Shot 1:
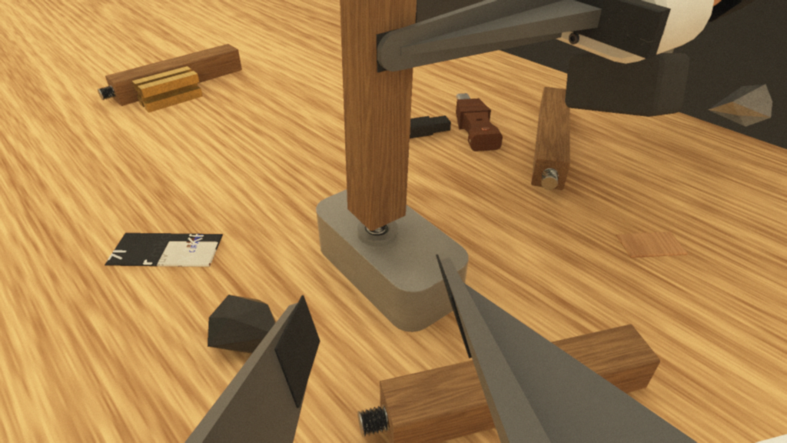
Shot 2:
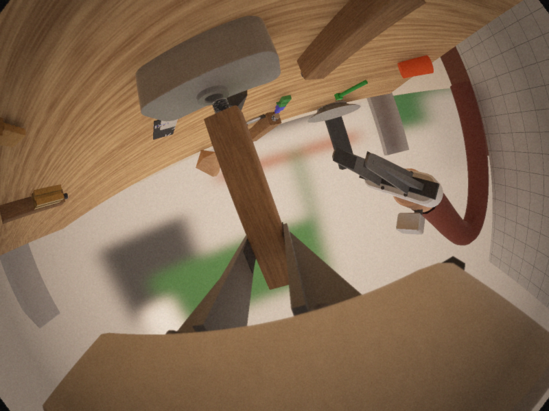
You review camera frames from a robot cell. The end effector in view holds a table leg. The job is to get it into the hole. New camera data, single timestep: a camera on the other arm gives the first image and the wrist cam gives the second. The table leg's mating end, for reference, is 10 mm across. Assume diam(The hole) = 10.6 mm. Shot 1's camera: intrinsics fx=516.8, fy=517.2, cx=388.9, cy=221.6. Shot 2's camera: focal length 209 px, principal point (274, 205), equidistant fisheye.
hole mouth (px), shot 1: (377, 227)
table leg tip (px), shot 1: (376, 228)
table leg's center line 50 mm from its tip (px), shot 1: (376, 137)
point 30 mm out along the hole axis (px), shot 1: (376, 176)
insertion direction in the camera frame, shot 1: [0.00, 0.78, 0.63]
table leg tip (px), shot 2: (219, 101)
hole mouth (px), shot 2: (213, 98)
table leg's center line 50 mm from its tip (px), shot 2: (245, 177)
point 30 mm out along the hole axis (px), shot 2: (226, 143)
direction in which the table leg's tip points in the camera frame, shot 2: [-0.33, -0.93, -0.16]
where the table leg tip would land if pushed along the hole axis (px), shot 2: (218, 98)
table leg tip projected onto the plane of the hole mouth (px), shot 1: (376, 231)
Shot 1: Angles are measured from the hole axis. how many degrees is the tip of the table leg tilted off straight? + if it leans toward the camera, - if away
-2°
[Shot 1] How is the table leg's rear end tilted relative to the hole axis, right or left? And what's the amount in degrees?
right, 1 degree
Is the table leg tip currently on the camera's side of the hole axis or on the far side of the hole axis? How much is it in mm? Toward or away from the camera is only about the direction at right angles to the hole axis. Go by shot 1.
camera's side, 3.3 mm
